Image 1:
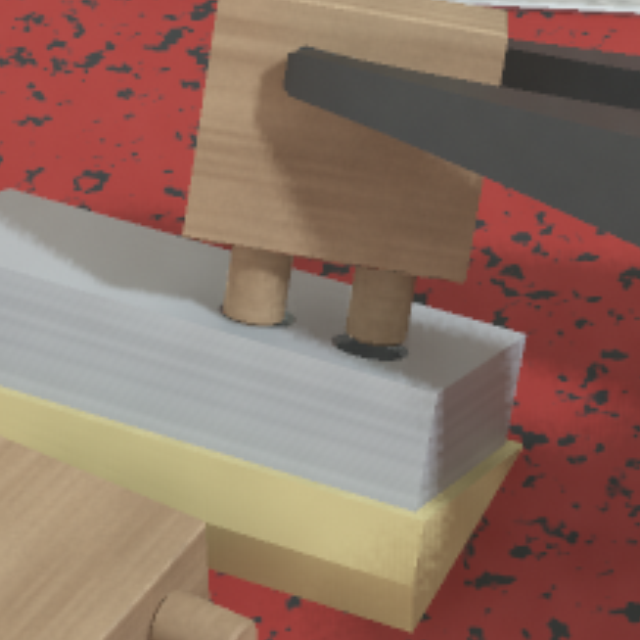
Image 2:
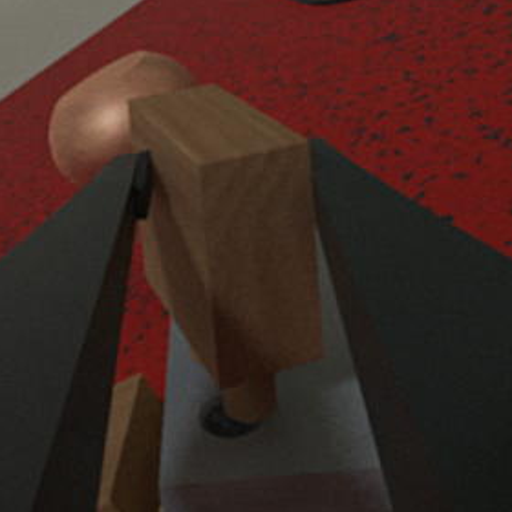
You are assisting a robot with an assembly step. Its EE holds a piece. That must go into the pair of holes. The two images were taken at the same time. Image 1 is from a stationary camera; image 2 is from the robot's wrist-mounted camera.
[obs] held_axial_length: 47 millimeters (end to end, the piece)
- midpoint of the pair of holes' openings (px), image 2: (230, 381)
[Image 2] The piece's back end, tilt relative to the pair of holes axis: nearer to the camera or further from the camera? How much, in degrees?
0.7 degrees further
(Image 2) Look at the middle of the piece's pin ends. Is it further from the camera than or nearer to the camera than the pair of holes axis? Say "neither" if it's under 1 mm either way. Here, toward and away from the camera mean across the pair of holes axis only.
neither
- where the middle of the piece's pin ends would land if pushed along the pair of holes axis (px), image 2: (231, 381)
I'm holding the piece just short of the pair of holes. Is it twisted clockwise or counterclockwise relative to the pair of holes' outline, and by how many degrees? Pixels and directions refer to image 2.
Counterclockwise, 20.1 degrees.
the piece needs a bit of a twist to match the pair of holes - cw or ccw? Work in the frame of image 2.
cw
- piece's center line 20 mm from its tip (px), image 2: (221, 271)
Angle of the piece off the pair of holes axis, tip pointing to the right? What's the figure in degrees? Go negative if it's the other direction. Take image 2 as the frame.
0.0
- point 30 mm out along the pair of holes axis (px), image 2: (215, 218)
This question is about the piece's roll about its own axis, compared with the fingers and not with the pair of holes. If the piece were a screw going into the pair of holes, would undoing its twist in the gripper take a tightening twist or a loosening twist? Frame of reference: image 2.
It would take a tightening twist of 20.1 degrees.
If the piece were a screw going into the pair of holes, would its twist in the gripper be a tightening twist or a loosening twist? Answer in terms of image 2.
It would be a loosening twist of 20.1 degrees.
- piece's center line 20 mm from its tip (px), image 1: (336, 190)
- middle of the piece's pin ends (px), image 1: (313, 328)
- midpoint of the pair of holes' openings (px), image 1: (313, 330)
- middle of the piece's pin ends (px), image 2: (231, 379)
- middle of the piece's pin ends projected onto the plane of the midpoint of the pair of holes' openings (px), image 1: (313, 330)
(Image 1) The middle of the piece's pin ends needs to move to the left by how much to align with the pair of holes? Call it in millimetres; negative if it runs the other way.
0.0
